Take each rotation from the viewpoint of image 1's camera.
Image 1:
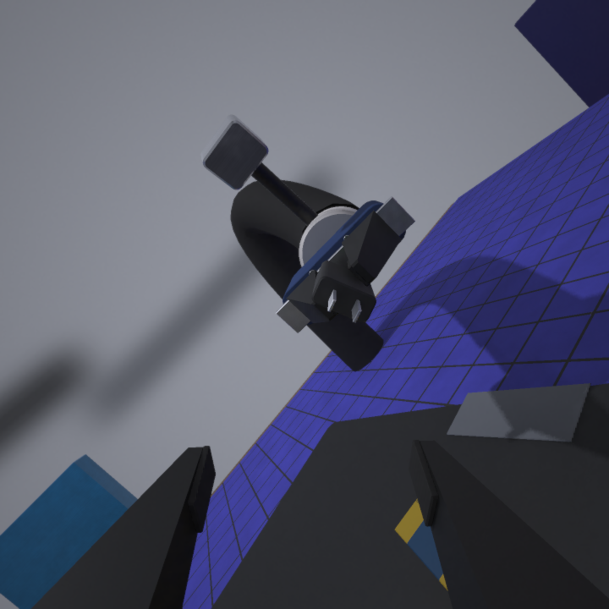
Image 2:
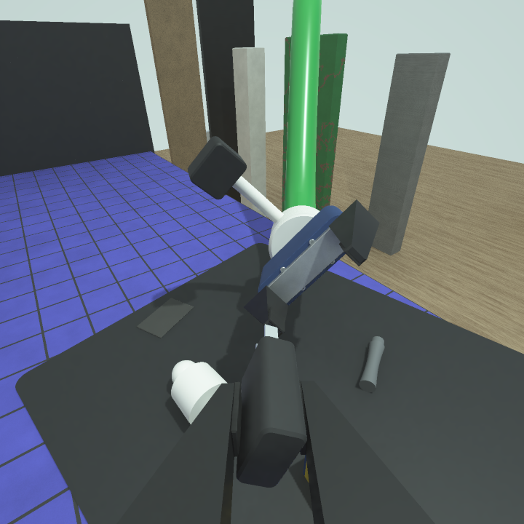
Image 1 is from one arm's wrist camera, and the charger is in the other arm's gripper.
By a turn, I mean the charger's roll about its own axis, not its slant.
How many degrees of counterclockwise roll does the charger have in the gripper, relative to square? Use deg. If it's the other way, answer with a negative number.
21
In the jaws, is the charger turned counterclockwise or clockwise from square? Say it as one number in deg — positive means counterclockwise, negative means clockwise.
21
